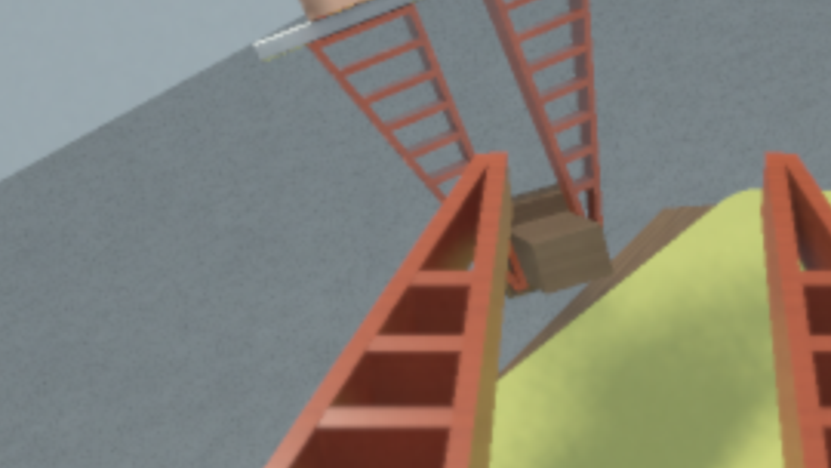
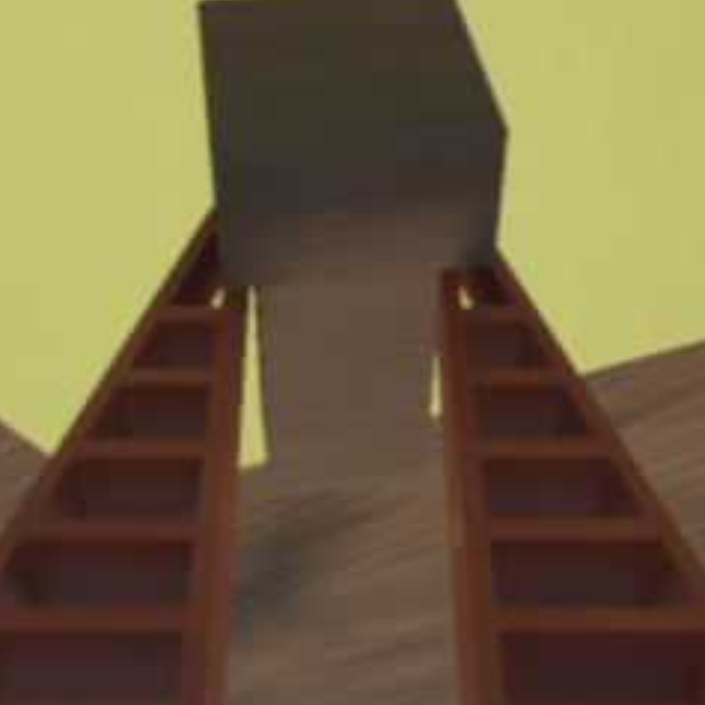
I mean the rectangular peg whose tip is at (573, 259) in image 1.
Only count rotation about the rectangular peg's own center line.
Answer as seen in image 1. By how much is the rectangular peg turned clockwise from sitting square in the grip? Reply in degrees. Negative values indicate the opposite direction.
8
